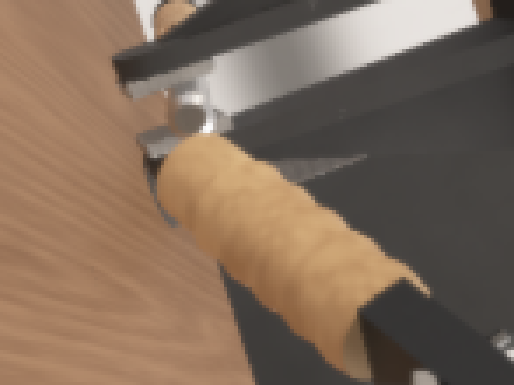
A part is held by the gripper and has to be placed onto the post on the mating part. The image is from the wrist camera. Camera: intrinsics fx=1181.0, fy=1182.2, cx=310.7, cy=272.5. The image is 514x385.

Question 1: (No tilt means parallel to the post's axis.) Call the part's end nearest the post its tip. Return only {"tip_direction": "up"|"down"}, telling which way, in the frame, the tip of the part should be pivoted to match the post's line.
{"tip_direction": "down"}
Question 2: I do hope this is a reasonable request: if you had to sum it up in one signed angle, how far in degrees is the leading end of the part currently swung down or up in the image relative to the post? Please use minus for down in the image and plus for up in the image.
+14°
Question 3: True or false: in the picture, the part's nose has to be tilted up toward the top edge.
False
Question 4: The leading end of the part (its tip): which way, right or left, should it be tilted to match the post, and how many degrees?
Right, 30°
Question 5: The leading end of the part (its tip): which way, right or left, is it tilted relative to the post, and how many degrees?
Left, 30°
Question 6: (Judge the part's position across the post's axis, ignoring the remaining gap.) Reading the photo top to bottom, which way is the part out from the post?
Toward the bottom
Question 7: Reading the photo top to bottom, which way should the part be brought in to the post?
Toward the top
